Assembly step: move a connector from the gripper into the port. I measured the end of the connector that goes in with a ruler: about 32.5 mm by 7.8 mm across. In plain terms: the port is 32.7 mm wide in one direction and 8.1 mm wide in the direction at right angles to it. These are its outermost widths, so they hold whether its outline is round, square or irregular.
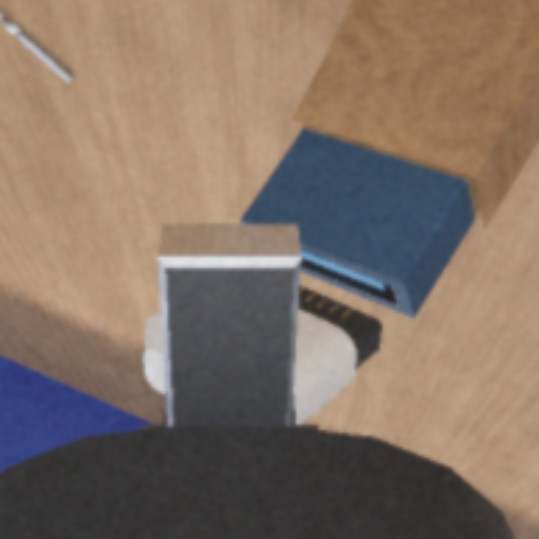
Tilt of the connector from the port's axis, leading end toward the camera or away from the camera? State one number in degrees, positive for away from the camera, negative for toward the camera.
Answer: 27.8
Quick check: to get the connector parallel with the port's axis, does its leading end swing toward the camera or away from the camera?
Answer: toward
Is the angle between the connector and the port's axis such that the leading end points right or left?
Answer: right
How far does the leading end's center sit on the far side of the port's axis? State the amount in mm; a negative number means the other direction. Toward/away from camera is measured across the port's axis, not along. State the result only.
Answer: -2.3
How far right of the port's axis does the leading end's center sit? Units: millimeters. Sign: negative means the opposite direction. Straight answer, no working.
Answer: 1.8
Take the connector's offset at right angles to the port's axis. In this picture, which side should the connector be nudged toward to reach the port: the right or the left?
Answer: It should be nudged toward the left.
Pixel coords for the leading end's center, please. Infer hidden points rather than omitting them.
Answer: (311, 306)
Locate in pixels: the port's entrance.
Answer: (325, 267)
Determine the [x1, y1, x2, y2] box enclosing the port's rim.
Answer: [255, 231, 399, 306]
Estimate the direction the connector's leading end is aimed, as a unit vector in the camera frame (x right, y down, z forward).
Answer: [0.64, -0.47, 0.61]
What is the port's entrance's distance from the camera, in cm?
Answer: 18.9 cm
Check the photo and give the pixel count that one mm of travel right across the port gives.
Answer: 5.0
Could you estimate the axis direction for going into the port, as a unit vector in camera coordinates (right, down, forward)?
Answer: [0.54, -0.82, 0.21]
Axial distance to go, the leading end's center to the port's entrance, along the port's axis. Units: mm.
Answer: 9.0 mm
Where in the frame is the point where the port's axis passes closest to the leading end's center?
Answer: (302, 304)
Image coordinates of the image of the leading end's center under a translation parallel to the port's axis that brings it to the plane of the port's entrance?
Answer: (335, 269)
